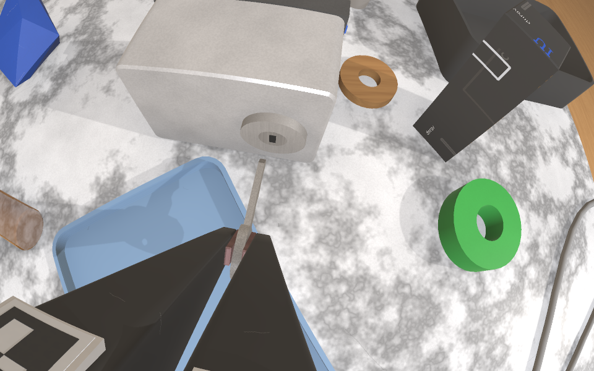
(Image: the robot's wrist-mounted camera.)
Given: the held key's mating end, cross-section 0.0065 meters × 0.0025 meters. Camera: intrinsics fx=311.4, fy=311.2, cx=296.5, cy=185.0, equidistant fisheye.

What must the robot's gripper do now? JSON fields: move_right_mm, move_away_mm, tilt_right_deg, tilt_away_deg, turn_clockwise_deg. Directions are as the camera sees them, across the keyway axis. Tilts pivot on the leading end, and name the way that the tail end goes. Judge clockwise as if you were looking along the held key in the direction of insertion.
{"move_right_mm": 2.0, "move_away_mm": 0.7, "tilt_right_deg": 1, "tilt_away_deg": 5, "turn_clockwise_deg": 1}
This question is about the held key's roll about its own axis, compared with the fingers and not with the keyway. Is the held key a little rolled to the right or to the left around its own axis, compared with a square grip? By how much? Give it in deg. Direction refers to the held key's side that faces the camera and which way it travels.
Unclear from this view: probably between 15.0° left and 15.0° right. I'd look again from closer, or from another side.
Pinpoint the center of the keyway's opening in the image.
[272, 138]
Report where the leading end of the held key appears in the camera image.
[263, 160]
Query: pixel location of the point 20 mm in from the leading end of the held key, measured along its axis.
[252, 204]
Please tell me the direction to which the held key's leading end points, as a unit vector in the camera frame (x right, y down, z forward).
[0.16, -0.90, 0.40]
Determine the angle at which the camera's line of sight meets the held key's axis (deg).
63.1
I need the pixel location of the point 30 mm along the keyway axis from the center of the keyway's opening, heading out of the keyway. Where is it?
[258, 205]
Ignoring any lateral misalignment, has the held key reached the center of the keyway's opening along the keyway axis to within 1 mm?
No
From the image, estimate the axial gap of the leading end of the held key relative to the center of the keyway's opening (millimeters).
10.8
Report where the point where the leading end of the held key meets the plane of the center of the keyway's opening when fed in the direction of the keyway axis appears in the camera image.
[268, 137]
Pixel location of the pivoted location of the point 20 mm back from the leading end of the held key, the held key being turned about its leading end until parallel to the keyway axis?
[253, 206]
